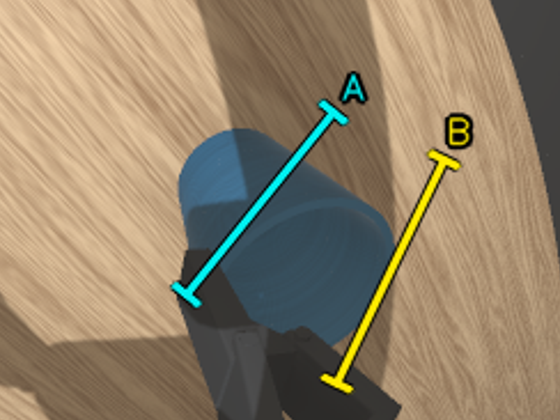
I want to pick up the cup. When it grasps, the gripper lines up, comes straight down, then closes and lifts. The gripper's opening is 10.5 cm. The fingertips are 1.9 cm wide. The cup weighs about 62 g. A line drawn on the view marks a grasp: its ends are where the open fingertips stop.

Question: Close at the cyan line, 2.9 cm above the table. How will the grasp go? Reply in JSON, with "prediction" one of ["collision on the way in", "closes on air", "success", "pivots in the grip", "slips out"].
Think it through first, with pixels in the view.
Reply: Open fingertips: (186, 294) and (333, 112)
Way in: clear.
The fingers overlap it by 5.6 cm from their tips.
Width at the pads: 7.8 cm
Once gripped, the pads press on it head-on.
Weight: about 62 g
Center of mass: (261, 225), 0.2 cm horizontally from the middle of where it's gripped
The pads can hold that.
Answer: {"prediction": "success"}
